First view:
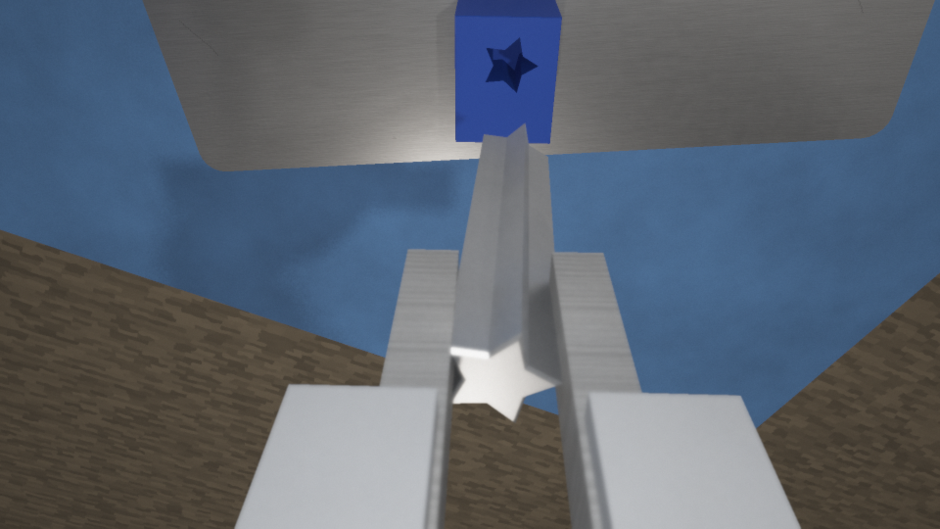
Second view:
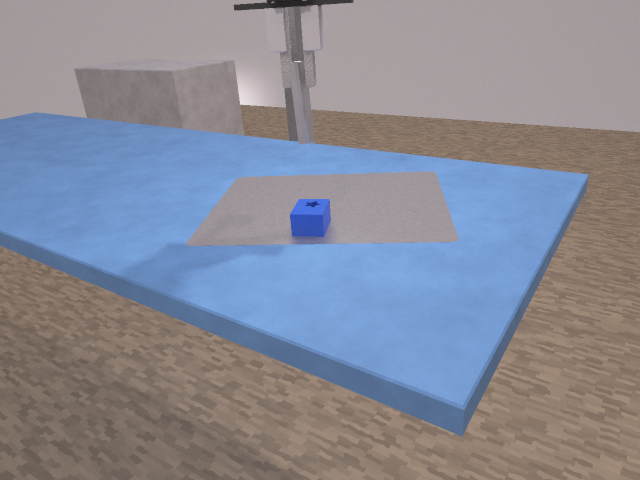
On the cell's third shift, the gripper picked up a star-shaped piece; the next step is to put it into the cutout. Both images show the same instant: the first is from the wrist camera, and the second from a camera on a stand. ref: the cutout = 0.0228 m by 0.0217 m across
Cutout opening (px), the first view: (509, 65)
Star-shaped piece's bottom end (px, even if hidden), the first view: (512, 154)
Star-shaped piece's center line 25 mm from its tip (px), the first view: (509, 191)
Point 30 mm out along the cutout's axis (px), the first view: (511, 91)
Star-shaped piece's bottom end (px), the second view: (306, 143)
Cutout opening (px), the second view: (312, 204)
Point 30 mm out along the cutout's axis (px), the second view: (310, 182)
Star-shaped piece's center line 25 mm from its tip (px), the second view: (304, 122)
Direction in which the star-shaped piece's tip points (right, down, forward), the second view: [0.11, 0.92, 0.37]
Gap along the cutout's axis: 81.7 mm
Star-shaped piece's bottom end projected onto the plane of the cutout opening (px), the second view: (311, 204)
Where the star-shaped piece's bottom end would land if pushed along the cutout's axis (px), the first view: (506, 67)
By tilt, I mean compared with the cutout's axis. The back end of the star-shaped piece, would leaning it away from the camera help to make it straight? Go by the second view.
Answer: No
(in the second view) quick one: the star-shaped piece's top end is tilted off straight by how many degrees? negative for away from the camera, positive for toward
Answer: -3.7°
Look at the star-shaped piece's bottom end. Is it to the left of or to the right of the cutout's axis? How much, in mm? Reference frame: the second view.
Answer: 1.2 mm left
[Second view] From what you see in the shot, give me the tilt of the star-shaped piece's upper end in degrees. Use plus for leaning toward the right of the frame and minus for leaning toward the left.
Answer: -2.4°
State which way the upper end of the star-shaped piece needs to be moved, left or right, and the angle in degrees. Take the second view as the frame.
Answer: Right, 2.4 degrees
